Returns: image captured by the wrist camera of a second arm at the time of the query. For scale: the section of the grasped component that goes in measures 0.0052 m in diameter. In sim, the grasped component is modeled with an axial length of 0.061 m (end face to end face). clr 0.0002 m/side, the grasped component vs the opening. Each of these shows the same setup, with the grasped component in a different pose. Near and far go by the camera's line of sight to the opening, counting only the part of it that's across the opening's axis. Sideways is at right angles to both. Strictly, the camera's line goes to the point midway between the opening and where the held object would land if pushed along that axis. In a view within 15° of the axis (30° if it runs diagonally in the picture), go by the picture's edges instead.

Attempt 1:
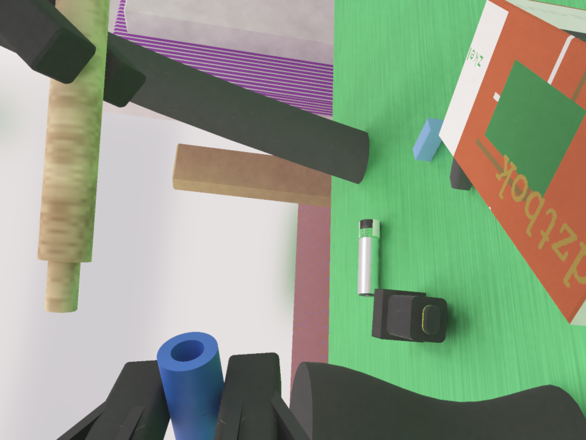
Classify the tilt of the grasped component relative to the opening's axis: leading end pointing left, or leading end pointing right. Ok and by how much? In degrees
17° left

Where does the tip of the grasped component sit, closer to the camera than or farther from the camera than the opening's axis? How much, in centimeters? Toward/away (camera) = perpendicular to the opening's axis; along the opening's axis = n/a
1.46 cm farther

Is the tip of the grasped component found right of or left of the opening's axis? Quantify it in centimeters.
1.79 cm left

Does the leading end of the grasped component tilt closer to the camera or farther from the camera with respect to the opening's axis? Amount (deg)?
21° closer
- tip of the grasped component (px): (61, 310)
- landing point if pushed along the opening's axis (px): (69, 336)
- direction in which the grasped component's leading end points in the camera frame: [-0.07, 1.00, -0.01]

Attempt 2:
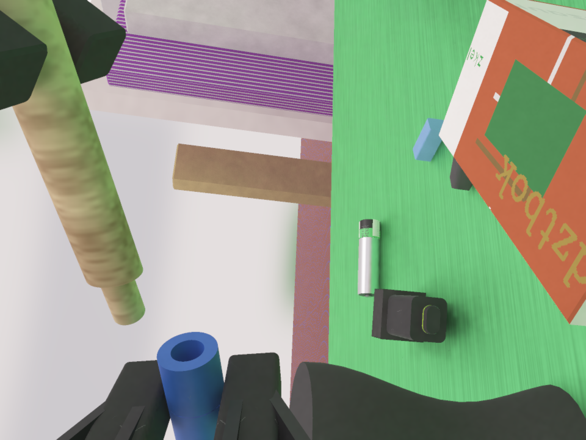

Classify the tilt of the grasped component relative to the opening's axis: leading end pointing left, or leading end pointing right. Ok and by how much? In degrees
5° right

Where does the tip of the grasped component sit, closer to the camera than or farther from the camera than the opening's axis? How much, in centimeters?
0.57 cm farther

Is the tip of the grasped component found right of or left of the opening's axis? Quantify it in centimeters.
0.77 cm left

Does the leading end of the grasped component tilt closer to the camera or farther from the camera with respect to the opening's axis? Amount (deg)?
7° farther
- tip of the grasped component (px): (129, 314)
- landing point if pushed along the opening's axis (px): (137, 343)
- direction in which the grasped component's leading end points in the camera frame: [0.11, 0.83, 0.54]

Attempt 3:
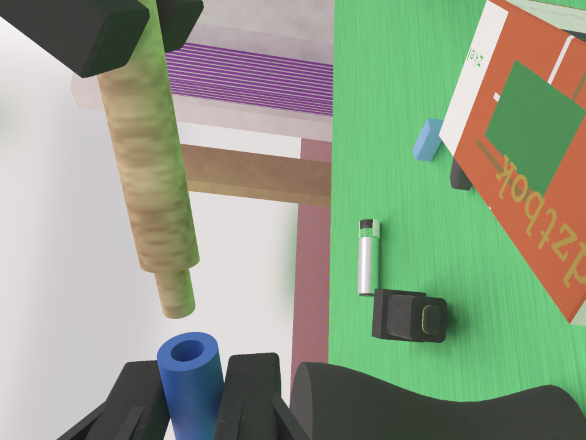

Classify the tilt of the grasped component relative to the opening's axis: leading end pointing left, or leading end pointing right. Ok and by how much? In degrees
0°

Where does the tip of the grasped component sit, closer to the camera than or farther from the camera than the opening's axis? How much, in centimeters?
0.00 cm

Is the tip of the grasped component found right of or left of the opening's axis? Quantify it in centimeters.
0.00 cm

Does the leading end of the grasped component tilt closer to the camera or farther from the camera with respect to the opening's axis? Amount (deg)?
0°
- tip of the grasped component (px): (179, 309)
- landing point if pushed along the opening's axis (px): (187, 350)
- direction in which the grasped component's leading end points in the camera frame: [0.08, 0.91, 0.42]

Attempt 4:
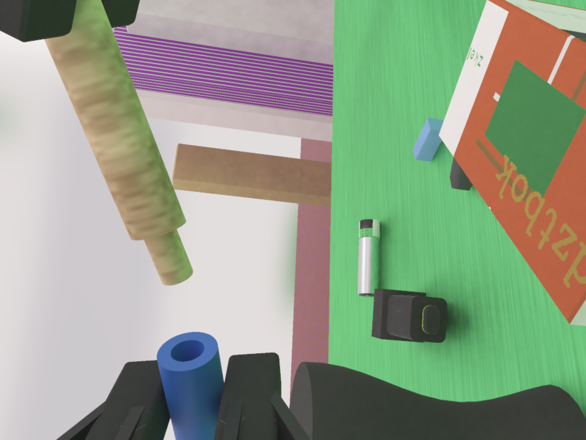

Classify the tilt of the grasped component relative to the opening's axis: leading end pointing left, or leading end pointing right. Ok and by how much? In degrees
10° right

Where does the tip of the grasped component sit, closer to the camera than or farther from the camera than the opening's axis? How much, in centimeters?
0.26 cm farther

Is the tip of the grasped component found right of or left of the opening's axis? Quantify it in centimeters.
0.08 cm right

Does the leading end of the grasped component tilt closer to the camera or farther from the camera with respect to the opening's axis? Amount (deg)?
7° closer
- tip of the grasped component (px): (178, 277)
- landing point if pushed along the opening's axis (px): (190, 340)
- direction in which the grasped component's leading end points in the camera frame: [0.28, 0.90, 0.35]

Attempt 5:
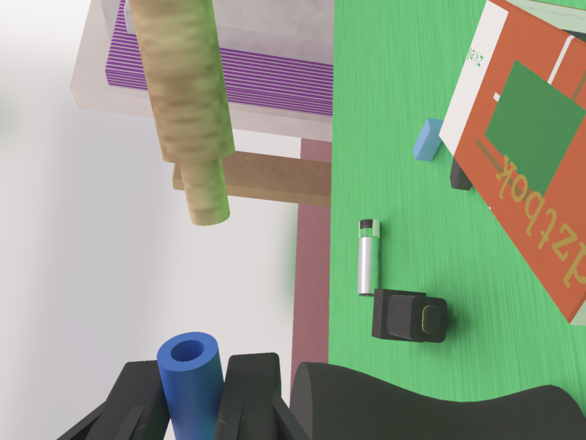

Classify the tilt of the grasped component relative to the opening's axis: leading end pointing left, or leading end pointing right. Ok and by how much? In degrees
1° right

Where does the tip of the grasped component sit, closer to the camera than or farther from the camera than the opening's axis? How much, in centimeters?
0.89 cm closer

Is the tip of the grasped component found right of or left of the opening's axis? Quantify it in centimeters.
0.66 cm right

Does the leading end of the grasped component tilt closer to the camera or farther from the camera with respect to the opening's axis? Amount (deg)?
1° closer
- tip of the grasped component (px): (210, 218)
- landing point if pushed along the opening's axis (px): (235, 376)
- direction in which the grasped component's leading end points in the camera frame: [0.11, 0.91, 0.40]

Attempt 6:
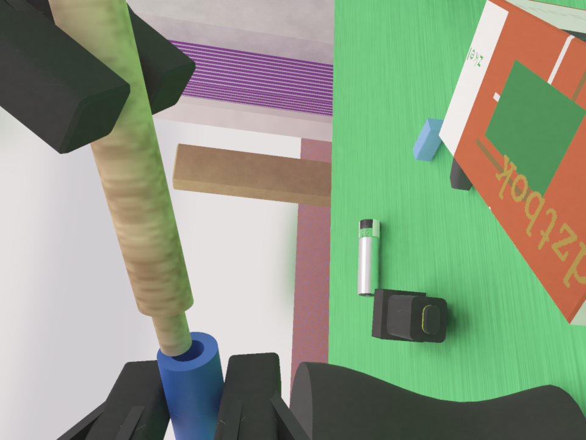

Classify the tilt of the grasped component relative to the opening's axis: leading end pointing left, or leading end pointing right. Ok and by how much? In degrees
2° right

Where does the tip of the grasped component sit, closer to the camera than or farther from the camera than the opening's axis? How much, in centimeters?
0.16 cm farther

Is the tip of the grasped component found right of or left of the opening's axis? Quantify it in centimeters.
0.16 cm left

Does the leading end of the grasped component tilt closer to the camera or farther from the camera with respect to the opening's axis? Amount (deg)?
3° farther
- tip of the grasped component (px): (176, 345)
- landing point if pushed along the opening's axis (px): (176, 347)
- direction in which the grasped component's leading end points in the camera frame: [0.10, 0.88, 0.46]

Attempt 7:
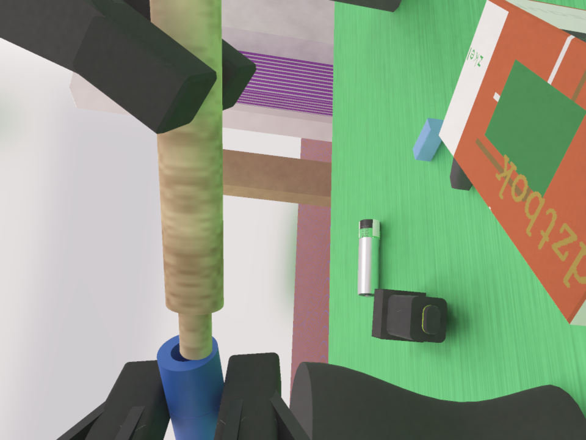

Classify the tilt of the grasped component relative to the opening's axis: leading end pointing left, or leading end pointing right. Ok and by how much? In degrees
8° left

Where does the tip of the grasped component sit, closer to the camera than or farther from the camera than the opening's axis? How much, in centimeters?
0.13 cm closer

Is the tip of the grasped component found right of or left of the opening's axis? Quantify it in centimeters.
0.14 cm right

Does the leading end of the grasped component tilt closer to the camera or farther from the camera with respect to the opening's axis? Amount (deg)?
2° closer
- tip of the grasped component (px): (196, 350)
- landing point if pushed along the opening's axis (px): (196, 353)
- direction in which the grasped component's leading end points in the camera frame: [-0.04, 0.94, 0.35]

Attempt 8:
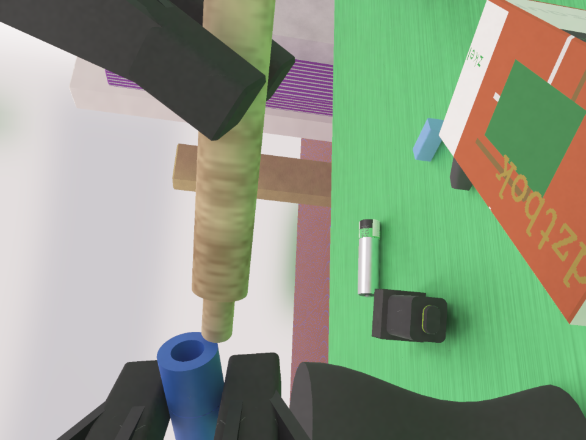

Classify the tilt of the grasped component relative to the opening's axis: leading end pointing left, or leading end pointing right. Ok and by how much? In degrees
11° left

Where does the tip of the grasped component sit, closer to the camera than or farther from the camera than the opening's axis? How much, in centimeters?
0.20 cm farther

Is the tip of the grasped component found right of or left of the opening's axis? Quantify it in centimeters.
0.52 cm right

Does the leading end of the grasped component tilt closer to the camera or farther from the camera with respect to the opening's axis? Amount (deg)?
3° farther
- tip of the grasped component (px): (216, 333)
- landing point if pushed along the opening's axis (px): (217, 336)
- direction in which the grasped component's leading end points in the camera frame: [-0.11, 0.90, 0.42]
